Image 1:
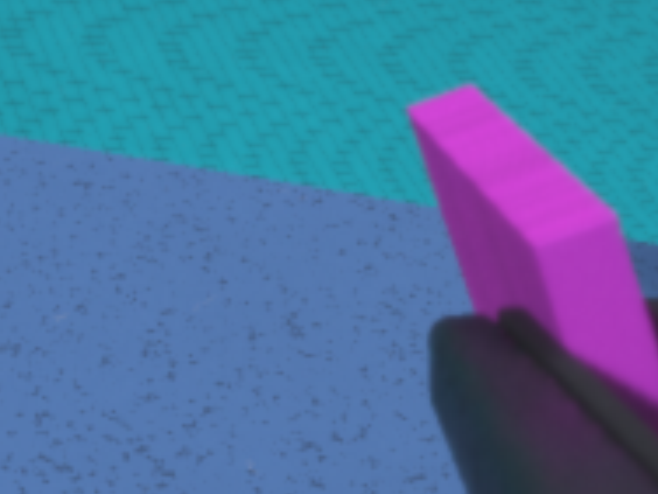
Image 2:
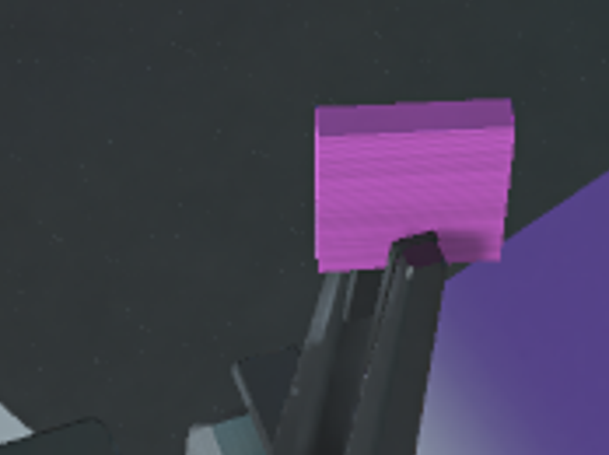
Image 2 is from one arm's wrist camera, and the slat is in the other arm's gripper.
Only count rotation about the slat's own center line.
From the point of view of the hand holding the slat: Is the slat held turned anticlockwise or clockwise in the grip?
Anticlockwise
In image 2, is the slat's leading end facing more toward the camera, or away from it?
Toward
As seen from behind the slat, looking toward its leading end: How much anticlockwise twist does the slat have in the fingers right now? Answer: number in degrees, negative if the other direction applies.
17
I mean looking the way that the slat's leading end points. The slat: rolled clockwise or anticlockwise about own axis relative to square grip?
Anticlockwise
